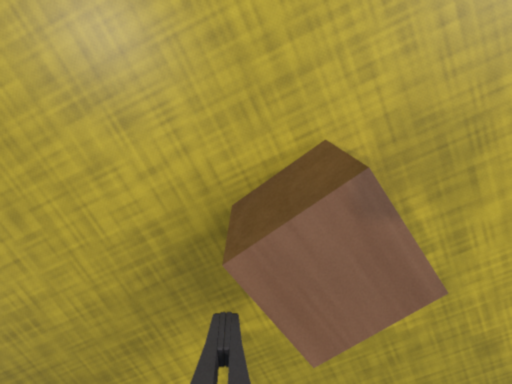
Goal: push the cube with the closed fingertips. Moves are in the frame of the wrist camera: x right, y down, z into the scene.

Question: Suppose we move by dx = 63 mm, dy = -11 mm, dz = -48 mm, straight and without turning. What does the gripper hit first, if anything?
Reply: The cube

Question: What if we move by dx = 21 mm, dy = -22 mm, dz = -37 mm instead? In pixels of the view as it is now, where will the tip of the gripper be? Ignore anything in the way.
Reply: (286, 298)

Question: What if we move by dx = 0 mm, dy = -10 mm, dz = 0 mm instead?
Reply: (226, 295)
